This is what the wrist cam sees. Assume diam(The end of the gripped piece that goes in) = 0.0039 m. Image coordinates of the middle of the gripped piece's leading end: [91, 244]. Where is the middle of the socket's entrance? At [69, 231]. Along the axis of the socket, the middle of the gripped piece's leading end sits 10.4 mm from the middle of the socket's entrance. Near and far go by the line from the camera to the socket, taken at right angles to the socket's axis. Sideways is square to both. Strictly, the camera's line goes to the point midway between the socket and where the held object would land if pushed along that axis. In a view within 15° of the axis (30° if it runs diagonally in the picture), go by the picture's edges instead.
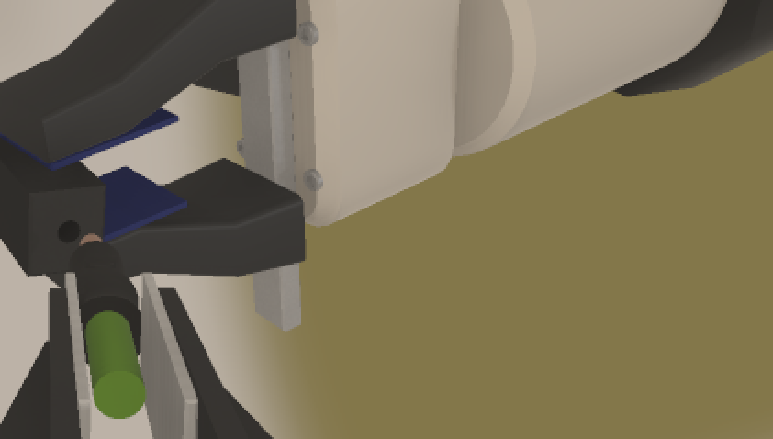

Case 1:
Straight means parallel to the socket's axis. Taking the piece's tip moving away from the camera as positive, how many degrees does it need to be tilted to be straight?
-18°
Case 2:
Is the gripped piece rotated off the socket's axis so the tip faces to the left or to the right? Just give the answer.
Right
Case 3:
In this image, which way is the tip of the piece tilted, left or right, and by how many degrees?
Right, 9 degrees
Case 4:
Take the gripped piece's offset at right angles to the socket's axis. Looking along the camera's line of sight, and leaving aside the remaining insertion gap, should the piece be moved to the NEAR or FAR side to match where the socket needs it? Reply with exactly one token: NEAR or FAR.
FAR
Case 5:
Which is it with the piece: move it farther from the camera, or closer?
Move it farther from the camera, 1.4 mm.
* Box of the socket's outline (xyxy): [57, 220, 80, 243]
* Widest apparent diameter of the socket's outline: 24 px
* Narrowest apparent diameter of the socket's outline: 21 px
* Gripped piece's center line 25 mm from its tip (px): [100, 292]
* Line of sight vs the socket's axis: 31 degrees
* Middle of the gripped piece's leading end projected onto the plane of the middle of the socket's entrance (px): [70, 221]
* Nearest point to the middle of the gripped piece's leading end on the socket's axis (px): [89, 255]
